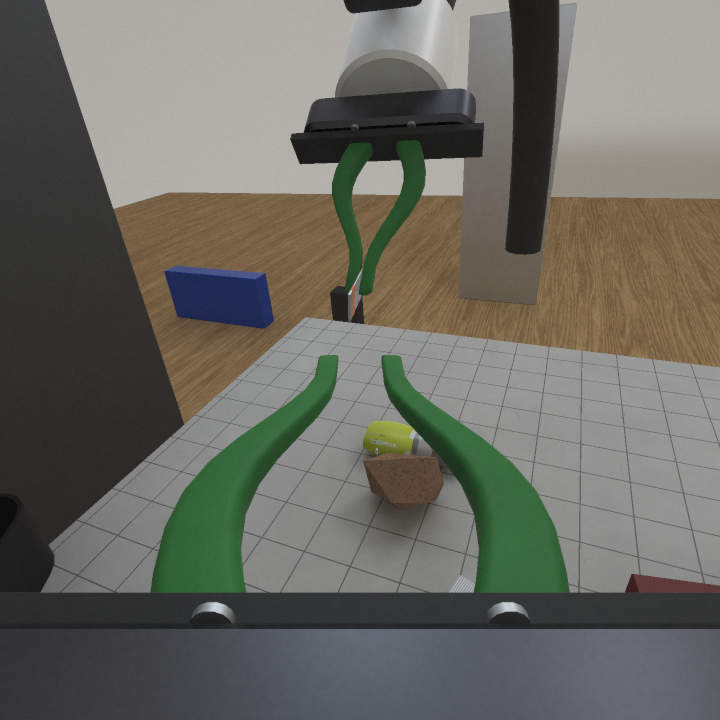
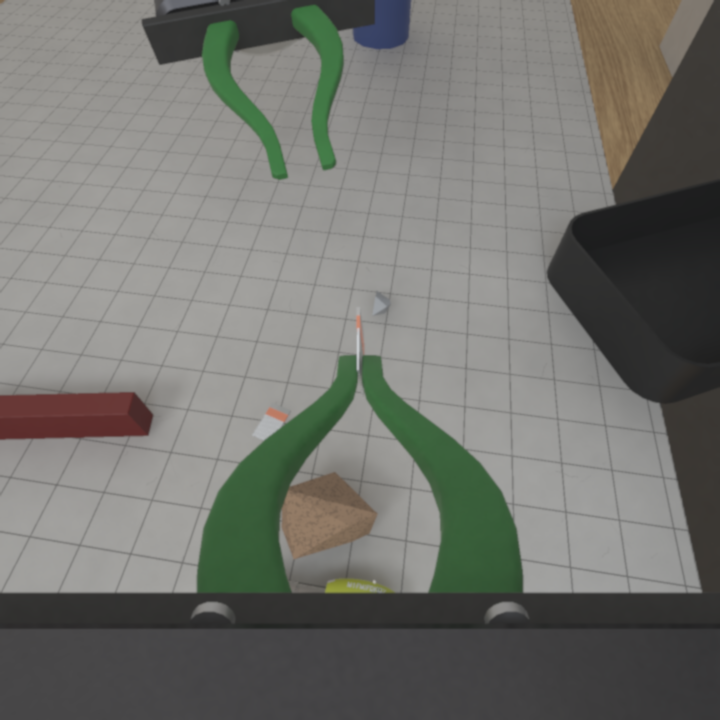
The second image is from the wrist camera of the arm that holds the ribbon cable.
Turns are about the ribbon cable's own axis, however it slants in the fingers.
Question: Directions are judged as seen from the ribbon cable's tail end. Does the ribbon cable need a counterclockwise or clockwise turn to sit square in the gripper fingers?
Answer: clockwise
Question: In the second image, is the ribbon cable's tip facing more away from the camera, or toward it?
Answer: away
